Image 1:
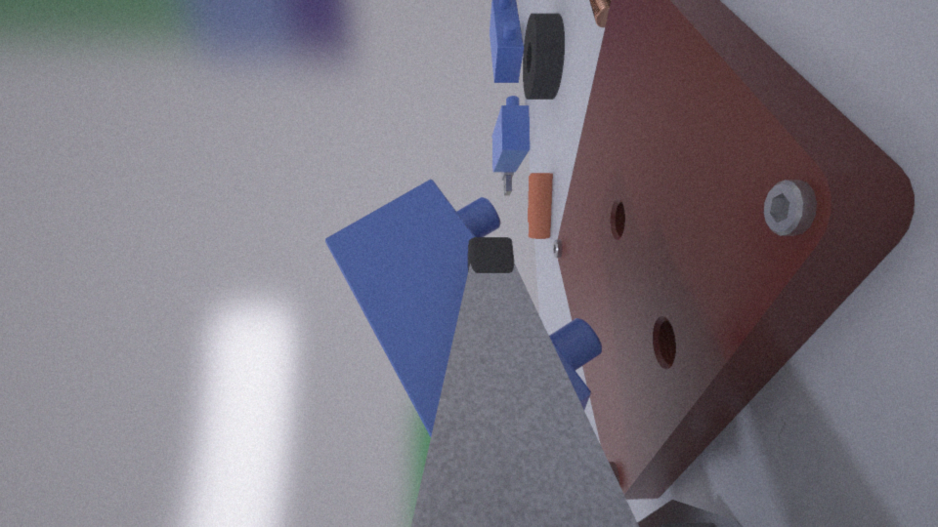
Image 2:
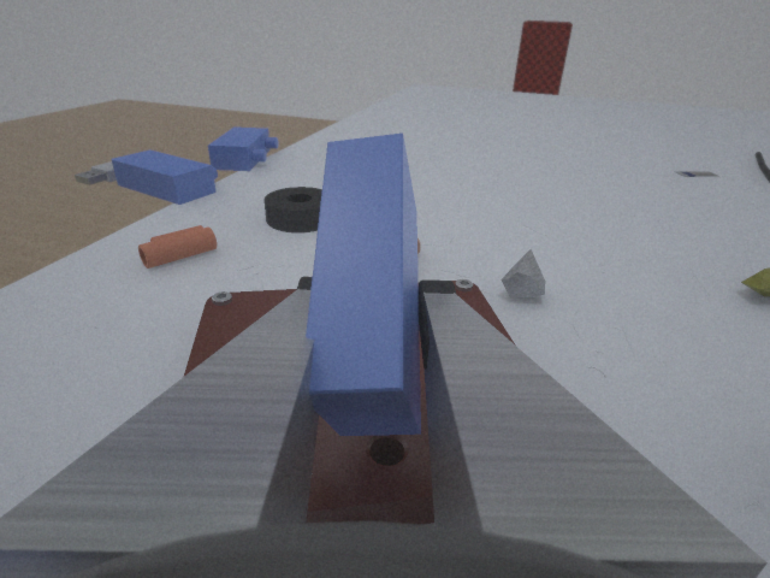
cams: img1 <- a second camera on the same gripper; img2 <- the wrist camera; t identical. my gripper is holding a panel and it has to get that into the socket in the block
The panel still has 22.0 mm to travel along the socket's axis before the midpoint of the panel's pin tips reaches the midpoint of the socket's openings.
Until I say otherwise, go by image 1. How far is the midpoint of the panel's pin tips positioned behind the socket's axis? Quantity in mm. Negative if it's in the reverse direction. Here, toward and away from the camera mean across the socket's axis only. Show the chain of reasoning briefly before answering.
Image 1: leading end at (537, 267), socket at (637, 273)
Image 2: leading end at (389, 327), socket at (376, 396)
Let g be the gap along the axis, d the offset away from image 1's camera, and s the offset downward in image 1
s ≈ -1.5 mm
In image 1 it looks 19.7 mm out along the axis: 0.93 g + 0.37 d = 19.7
In image 2 it looks 2.6 mm across the axis (right is positive): -0.84 d - 0.54 s = 2.6
Solving: g = 22.0 mm, d = -2.1 mm
Answer: -2.1
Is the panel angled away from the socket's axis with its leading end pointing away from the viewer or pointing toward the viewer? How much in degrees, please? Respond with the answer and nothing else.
6° away
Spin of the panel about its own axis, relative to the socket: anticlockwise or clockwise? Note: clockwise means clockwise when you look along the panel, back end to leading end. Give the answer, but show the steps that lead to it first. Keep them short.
Across its leading end, its midline runs from (483, 199) to (603, 350)
Matched to the socket, that would run from (486, 212) to (604, 340)
So it's rolled about 12° clockwise
Answer: Clockwise
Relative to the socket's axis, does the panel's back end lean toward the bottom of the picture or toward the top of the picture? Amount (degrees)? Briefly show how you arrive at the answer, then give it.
Leading end at (537, 267)
30 mm back along its center line: (413, 344)
If it were straight, that would be at (392, 269)
The difference has a component of 74.5 px toward the bottom of the picture
At about 4.94 px/mm, that's 74.5 / 4.94 = 15.1 mm
Its back end leans asin(15.1 / 30) = 30° that way, so its leading end points toward the top of the picture
Answer: 30° down
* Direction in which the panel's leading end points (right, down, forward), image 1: [0.85, -0.51, 0.14]
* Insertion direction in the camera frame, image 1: [1.00, -0.01, 0.04]
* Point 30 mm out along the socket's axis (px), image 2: (379, 299)
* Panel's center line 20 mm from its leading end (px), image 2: (373, 285)
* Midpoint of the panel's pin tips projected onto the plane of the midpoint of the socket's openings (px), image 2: (386, 396)
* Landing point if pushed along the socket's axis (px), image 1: (641, 266)
